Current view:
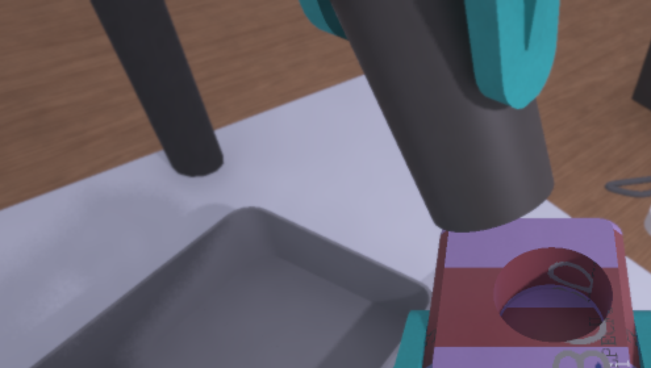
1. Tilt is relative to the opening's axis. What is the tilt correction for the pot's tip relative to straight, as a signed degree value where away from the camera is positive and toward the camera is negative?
+16°
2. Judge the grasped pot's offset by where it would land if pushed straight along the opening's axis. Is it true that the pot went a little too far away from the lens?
Yes
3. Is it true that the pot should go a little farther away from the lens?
No
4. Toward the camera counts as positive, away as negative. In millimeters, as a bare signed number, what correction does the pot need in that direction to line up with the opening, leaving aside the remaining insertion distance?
4.1
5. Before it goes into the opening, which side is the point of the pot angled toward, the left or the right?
It's angled toward the right.
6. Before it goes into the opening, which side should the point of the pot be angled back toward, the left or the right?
It should be angled back toward the left.
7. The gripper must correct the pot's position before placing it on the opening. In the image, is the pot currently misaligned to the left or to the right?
To the left
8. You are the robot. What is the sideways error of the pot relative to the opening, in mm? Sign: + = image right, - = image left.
-11.4 mm
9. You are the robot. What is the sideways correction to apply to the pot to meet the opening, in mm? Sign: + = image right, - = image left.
+11.4 mm
